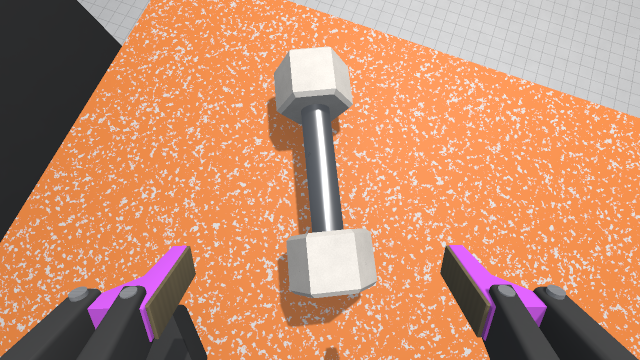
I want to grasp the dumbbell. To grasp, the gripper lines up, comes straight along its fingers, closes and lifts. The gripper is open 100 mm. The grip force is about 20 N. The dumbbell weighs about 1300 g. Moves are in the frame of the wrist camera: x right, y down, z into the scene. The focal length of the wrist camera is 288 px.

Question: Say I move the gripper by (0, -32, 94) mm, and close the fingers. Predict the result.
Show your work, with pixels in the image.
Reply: Open fingertips: (249, 179) and (387, 179)
Their height above the table: 44 mm
Way in: clear.
Between the pads: nothing. They close 1 mm short of it.
Answer: The fingers miss it, and close on air.
